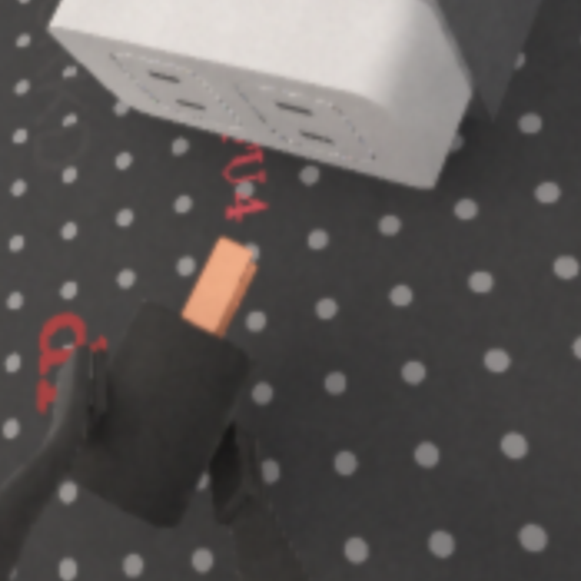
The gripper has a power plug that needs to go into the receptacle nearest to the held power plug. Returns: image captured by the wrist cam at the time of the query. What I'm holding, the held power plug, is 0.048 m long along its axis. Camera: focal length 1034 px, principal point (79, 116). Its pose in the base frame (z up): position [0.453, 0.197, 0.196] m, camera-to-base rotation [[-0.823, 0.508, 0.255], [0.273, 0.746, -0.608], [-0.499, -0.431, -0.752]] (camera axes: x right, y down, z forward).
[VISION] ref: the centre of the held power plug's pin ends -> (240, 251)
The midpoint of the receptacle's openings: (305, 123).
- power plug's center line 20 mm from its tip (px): (190, 350)
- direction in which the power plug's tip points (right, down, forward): [0.47, -0.86, 0.18]
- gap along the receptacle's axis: 27.2 mm
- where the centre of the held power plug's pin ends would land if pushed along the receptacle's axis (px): (297, 121)
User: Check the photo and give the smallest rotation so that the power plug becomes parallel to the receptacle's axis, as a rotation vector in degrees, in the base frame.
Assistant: [0, 0, 3]
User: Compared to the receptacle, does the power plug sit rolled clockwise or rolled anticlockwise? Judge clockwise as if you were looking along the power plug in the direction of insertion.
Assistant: clockwise
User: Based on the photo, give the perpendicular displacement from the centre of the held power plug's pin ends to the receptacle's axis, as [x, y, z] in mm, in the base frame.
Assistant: [-1.1, 1.2, -0.2]
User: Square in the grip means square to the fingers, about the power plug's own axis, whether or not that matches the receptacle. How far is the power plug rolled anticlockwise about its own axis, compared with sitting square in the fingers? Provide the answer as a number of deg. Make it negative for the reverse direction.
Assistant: 26
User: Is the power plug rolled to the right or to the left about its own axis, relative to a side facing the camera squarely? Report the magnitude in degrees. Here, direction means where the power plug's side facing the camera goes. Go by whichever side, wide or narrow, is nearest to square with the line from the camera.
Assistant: 8° left
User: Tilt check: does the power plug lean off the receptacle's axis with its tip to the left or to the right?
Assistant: right
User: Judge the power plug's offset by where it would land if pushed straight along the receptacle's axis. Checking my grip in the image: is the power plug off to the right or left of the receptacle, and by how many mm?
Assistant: Left, 1.5 mm
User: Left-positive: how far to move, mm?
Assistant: -1.5 mm
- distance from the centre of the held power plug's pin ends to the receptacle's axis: 1.6 mm
